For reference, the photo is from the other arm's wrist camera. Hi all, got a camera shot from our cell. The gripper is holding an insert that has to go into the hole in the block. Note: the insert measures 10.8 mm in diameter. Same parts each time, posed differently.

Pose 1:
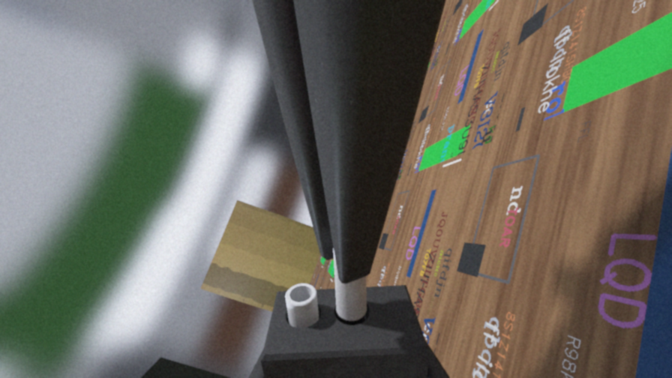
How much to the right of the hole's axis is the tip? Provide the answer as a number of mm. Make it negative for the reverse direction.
-0.2
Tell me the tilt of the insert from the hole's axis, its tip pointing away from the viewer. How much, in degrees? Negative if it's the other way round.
0
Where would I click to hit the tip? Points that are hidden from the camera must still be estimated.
(351, 308)
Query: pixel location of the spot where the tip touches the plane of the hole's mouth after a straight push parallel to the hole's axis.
(351, 309)

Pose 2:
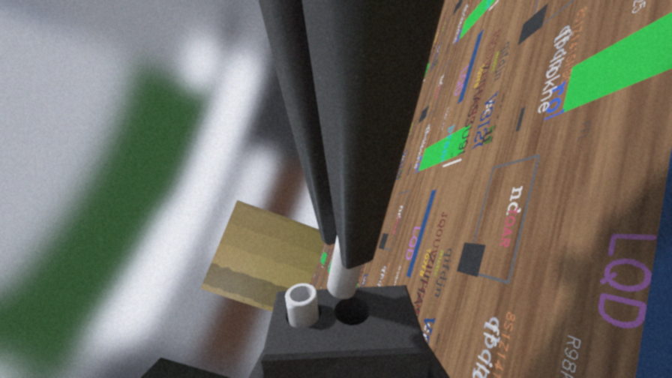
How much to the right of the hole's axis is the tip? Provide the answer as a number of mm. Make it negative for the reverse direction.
-3.4
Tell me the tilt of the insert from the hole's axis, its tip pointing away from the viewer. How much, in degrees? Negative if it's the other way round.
9
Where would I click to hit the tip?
(341, 286)
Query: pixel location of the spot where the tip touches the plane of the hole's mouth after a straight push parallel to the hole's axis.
(342, 297)

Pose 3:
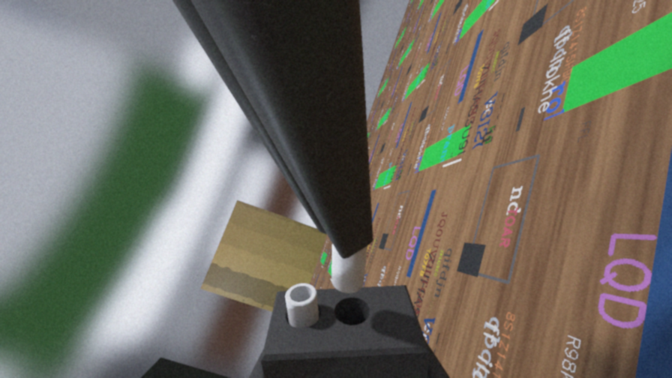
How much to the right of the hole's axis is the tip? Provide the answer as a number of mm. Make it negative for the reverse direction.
-1.0
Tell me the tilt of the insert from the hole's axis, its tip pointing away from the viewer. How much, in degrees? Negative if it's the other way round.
7
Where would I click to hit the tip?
(347, 279)
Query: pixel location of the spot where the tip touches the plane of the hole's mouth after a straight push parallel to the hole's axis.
(349, 314)

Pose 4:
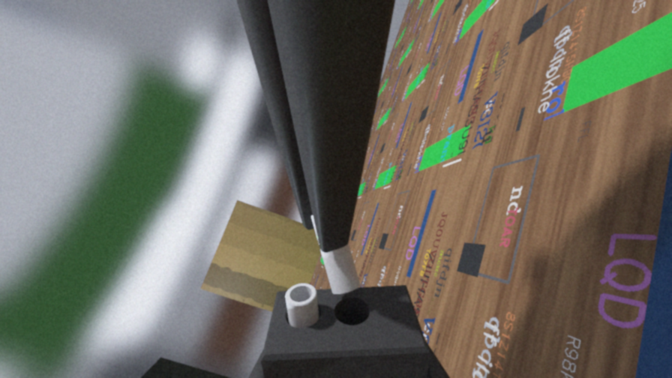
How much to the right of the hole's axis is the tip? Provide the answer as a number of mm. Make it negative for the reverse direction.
-1.7
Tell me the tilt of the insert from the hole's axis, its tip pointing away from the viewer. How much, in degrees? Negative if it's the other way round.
-27
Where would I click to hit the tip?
(346, 288)
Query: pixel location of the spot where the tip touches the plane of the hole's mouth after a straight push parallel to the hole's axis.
(346, 299)

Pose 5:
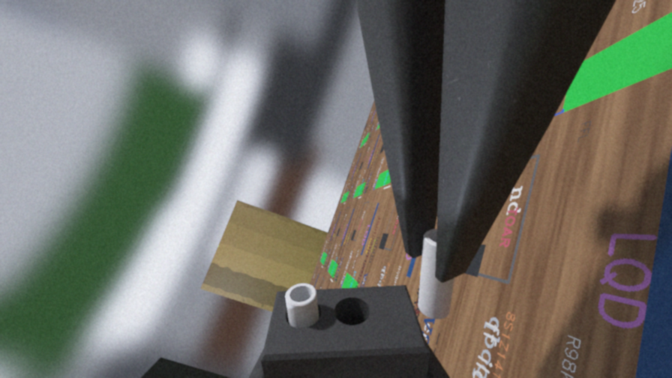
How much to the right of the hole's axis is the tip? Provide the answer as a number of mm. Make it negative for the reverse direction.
28.6
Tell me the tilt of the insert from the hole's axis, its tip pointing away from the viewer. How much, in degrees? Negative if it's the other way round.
0
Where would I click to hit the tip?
(433, 307)
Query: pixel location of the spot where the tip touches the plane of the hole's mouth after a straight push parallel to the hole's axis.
(433, 307)

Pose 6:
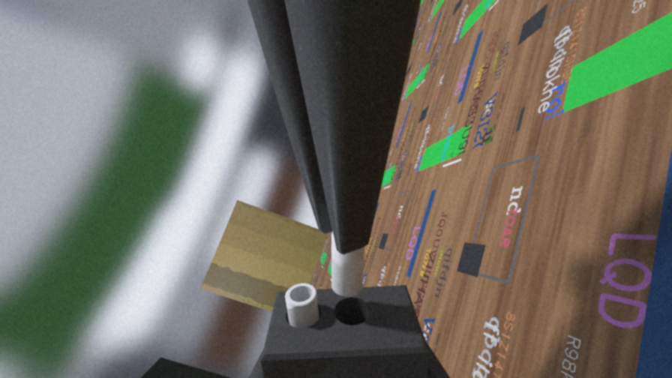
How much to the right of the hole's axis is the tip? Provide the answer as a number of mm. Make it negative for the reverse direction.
-1.4
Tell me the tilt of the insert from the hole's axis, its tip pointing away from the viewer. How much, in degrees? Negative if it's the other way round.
-2
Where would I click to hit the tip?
(347, 285)
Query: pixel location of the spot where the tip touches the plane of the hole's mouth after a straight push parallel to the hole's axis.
(348, 308)

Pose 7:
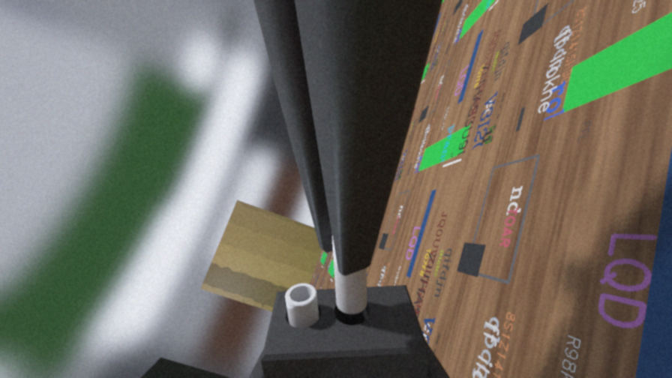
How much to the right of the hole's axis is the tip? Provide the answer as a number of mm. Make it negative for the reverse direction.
0.0
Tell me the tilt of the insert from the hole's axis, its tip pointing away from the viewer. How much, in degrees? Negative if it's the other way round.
0
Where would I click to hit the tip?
(351, 301)
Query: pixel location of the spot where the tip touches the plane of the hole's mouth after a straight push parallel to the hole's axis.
(351, 310)

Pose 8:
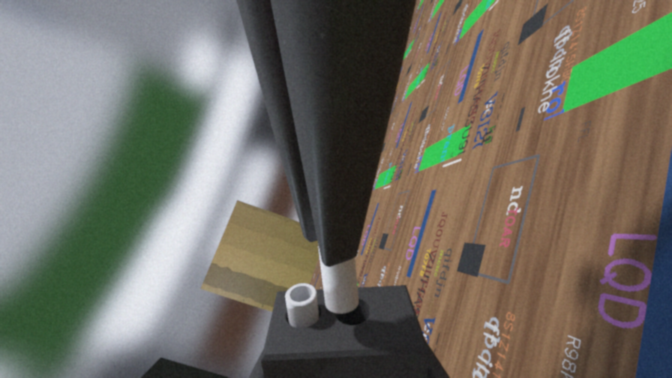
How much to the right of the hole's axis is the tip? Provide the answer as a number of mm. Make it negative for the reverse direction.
-3.3
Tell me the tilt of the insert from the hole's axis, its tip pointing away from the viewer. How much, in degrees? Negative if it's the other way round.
-7
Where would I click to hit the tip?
(341, 301)
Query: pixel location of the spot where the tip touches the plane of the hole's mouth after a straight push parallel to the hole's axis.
(343, 327)
